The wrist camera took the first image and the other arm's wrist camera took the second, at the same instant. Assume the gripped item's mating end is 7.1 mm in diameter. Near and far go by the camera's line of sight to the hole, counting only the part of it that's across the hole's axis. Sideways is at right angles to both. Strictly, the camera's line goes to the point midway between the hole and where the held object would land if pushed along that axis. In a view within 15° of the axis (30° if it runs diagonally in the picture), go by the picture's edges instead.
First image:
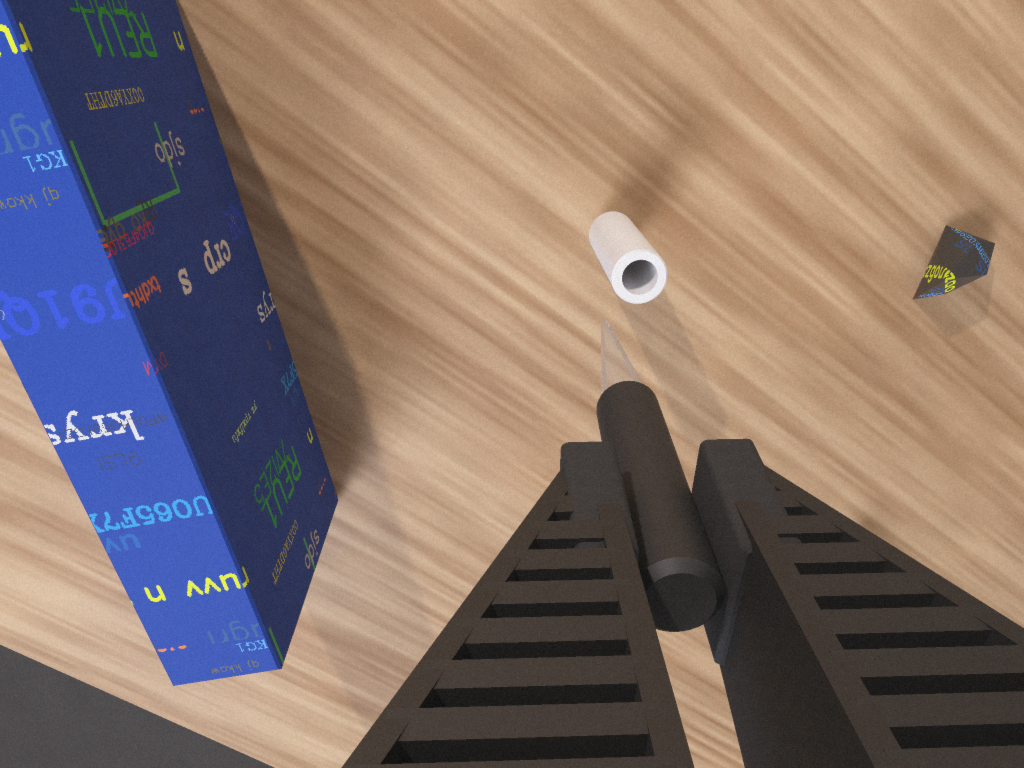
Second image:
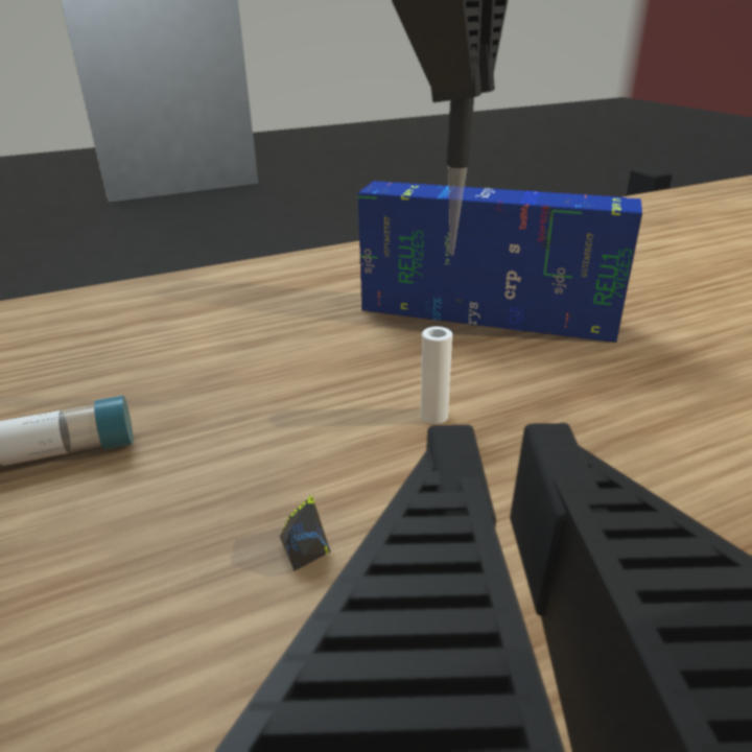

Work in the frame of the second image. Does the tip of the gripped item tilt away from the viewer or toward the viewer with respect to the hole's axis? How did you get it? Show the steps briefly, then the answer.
If it were straight, the gripped item would be seen about 70° from end-on
It's seen about 73° from end-on
Its tail end leans 73 - 70 = 3° away from the viewer, so its tip points toward the viewer
So: Toward

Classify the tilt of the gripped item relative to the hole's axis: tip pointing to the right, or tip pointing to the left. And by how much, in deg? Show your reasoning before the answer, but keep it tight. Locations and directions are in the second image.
Tip at (451, 254)
50 mm back along its center line: (460, 124)
If it were straight, that would be at (457, 125)
The difference has a component of 2.8 px to the right
At about 2.72 px/mm, that's 2.8 / 2.72 = 1.0 mm
Its tail end leans asin(1.0 / 50) = 1° that way, so its tip points to the left
So: 1° left

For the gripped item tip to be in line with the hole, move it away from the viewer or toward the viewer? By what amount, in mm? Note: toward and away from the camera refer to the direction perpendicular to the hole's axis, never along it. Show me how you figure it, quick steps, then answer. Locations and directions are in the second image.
The second image: tip at (451, 254), hole at (437, 333)
The first image: tip at (604, 323), hole at (639, 277)
Let g be the gap along the axis, d the offset away from the second image's camera, and s the offset to the right in the second image
s ≈ 4.6 mm
In the second image it looks 32.2 mm out along the axis: 0.89 g + 0.45 d = 32.2
In the first image it looks -10.0 mm across the axis (right is positive): -0.97 d + 0.23 s = -10.0
Solving: g = 30.4 mm, d = 11.4 mm
So: 11.4 mm toward

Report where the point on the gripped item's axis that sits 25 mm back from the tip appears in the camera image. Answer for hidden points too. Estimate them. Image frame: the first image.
(619, 378)

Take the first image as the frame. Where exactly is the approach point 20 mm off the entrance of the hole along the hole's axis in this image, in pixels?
(658, 305)

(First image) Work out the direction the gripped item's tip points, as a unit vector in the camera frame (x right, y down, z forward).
[0.02, -0.41, 0.91]

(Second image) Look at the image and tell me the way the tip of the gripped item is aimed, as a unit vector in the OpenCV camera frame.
[-0.01, 0.88, 0.47]

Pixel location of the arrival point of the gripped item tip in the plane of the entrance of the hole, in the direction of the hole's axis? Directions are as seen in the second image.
(448, 321)

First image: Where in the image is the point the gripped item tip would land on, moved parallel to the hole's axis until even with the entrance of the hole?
(585, 277)
